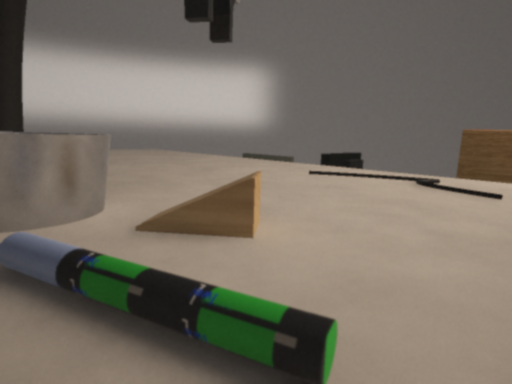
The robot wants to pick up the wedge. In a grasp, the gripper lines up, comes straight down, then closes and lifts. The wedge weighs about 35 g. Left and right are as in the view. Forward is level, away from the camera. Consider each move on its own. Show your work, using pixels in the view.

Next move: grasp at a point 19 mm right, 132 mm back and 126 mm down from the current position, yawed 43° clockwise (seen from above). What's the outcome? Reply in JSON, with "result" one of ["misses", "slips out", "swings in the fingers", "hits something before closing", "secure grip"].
Open fingertips: (168, 204) and (247, 196)
Their height above the table: 25 mm
Way in: a finger hits the wedge at (253, 177).
Answer: {"result": "hits something before closing"}

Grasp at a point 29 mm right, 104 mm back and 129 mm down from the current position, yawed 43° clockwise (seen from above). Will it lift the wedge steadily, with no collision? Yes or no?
Open fingertips: (198, 200) and (263, 193)
Their height above the table: 22 mm
Way in: a finger hits the wedge at (258, 170).
Answer: No

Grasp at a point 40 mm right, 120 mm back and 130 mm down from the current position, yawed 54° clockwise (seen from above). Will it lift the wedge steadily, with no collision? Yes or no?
Open fingertips: (210, 205) and (285, 200)
Their height above the table: 21 mm
Way in: clear.
The fingers overlap it by 15 mm from their tips.
They meet a corner or a slope.
That's too steep for friction to hold.
Answer: No
